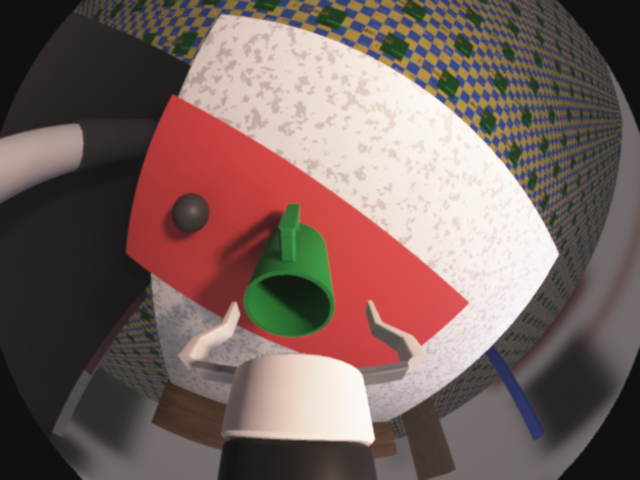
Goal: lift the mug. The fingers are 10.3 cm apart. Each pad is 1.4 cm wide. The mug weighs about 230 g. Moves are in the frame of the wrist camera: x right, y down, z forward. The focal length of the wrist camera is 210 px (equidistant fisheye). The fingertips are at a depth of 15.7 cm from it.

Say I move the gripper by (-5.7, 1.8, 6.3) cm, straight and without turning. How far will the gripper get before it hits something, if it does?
About 4.2 cm

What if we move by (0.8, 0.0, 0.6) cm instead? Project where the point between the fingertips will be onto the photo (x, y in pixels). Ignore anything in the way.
(311, 308)

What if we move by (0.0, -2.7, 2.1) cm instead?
(302, 272)

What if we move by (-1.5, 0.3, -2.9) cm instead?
(274, 327)

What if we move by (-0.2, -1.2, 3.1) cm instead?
(301, 286)

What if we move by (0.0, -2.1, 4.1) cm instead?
(304, 275)

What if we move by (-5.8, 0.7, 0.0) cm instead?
(232, 314)

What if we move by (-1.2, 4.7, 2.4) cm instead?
(291, 346)

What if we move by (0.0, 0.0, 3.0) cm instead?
(303, 299)
